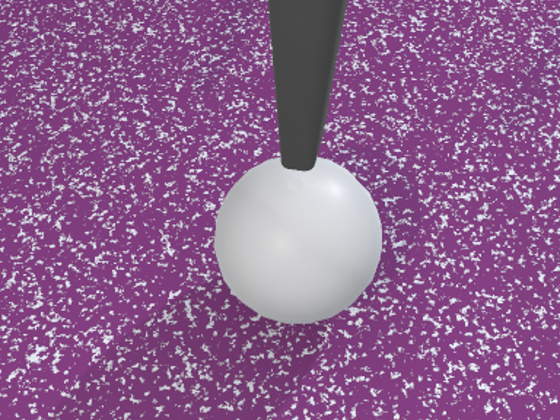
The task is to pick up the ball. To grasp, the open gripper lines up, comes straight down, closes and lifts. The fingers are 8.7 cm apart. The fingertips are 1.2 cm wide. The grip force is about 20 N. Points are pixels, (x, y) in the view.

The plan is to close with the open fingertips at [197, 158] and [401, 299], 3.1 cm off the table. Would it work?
Yes
